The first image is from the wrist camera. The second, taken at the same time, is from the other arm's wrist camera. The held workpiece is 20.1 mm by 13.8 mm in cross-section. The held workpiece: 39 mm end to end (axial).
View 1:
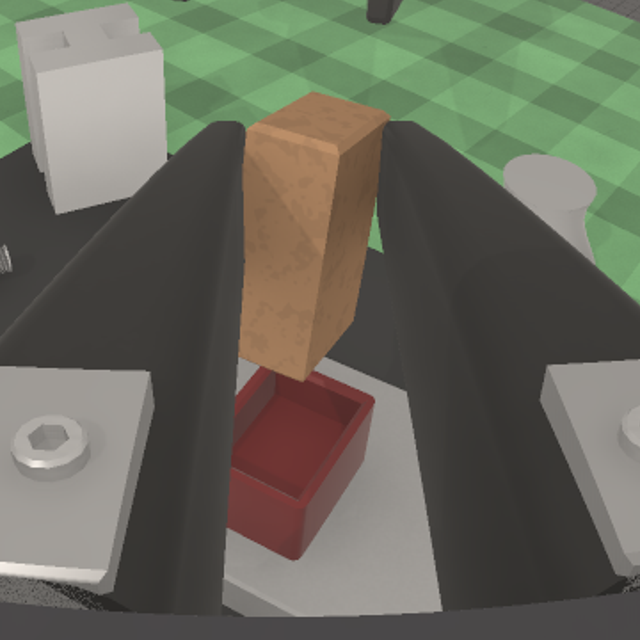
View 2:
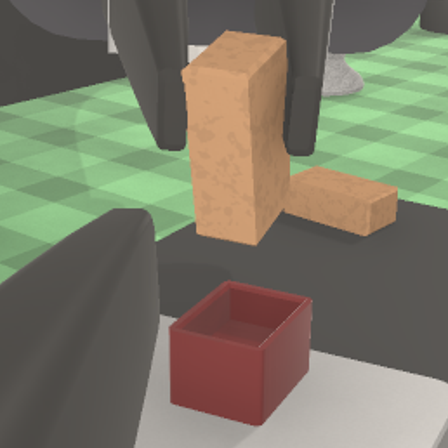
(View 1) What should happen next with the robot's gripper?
Tilt the held workpiece's rear end 4° to the left and 11° toward the viewer, pivoting on its lower end. Turn it 2° clockwise, as seen from its rear end. Then guide it straight in.
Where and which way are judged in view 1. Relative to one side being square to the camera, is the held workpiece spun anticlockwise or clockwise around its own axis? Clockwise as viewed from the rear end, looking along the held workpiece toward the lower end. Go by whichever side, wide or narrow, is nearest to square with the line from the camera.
clockwise
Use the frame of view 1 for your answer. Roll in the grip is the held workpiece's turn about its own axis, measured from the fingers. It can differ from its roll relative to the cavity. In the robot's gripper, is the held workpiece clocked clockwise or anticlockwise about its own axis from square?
clockwise
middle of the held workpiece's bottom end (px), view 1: [290, 340]
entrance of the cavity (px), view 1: [286, 425]
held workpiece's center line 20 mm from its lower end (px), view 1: [306, 233]
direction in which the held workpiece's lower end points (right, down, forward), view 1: [-0.12, 0.90, 0.41]
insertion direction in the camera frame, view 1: [-0.04, 0.82, 0.58]
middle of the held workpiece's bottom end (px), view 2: [245, 219]
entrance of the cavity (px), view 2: [242, 313]
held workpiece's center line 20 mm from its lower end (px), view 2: [240, 137]
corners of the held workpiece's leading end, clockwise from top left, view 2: [236, 194], [285, 203], [254, 245], [203, 235]
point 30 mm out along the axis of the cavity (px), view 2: [244, 188]
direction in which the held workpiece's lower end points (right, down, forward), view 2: [0.02, 0.81, 0.58]
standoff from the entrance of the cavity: 23 mm
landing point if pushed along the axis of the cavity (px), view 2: [243, 313]
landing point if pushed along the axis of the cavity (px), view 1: [285, 425]
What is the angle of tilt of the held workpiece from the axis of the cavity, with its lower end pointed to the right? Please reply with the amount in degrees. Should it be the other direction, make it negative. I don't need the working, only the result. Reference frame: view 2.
4
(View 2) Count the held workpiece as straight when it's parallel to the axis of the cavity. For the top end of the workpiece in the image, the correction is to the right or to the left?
right
